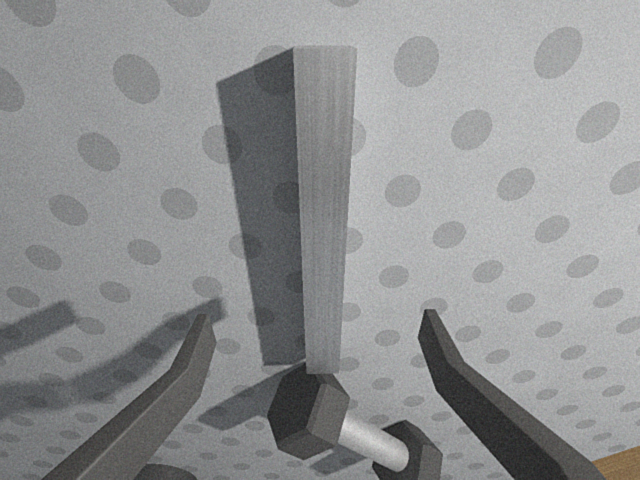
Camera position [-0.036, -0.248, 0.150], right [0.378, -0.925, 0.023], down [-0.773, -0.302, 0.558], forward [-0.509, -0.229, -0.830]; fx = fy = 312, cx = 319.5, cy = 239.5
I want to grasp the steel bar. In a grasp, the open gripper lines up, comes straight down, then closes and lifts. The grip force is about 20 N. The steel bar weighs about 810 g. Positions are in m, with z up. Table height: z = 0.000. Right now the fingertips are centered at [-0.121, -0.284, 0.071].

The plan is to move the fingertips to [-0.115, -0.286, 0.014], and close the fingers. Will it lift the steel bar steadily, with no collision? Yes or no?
Yes
